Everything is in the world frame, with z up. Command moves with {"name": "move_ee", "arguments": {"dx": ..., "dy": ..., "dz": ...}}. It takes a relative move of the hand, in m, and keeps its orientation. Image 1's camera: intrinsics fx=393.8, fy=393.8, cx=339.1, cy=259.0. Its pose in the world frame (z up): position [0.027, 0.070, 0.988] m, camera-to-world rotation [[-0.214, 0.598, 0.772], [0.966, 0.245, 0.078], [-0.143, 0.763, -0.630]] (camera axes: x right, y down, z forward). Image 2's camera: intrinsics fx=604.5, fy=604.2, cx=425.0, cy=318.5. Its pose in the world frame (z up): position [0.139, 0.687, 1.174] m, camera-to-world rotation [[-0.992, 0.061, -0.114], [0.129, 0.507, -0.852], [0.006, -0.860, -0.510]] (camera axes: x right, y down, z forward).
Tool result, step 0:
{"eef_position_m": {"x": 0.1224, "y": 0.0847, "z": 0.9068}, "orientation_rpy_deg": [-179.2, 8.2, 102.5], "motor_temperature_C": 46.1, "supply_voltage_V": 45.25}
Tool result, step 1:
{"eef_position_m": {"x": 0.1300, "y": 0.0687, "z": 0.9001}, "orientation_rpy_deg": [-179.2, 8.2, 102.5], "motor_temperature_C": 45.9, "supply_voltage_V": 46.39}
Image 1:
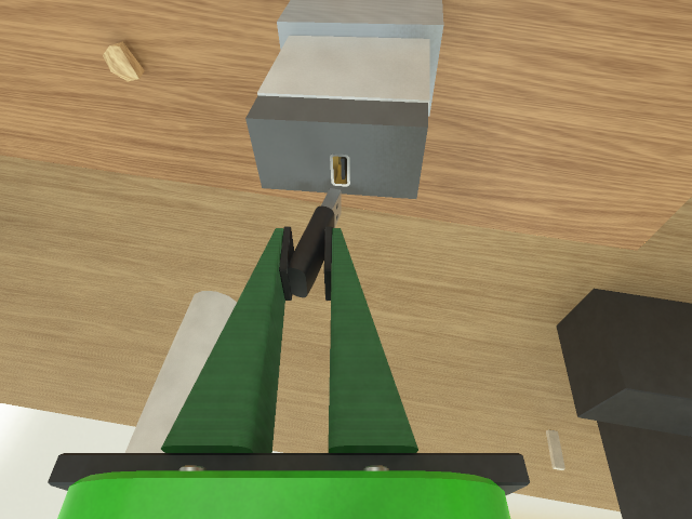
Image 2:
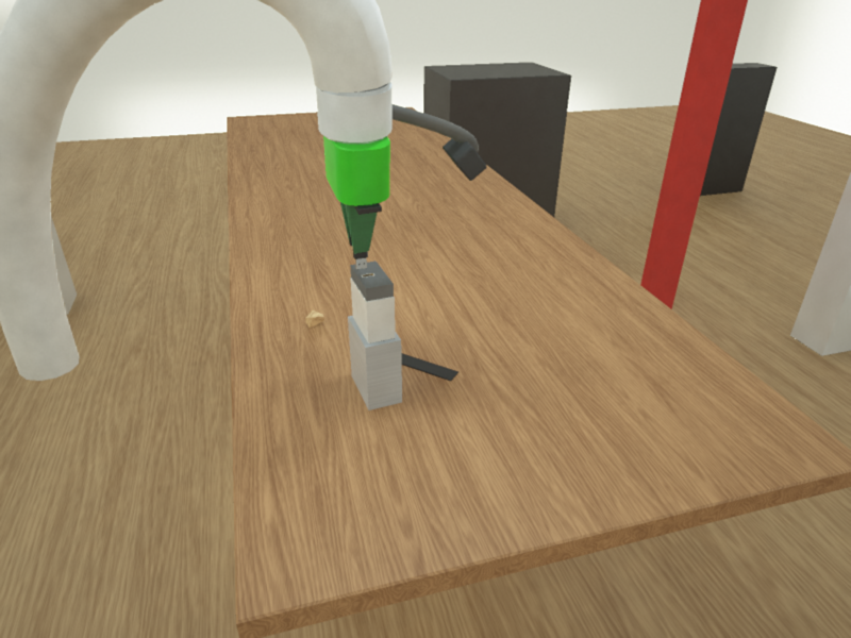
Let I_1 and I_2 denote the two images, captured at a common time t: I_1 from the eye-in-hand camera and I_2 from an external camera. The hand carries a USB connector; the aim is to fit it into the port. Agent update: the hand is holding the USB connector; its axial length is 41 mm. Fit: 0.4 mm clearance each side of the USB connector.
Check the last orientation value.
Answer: [-179.2, 8.2, 102.5]
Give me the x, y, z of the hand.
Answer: {"x": 0.1300, "y": 0.0687, "z": 0.9001}
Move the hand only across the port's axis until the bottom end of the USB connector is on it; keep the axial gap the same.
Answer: {"name": "move_ee", "arguments": {"dx": -0.0067, "dy": -0.0012, "dz": 0.0000}}
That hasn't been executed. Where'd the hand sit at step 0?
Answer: {"x": 0.1224, "y": 0.0847, "z": 0.9068}
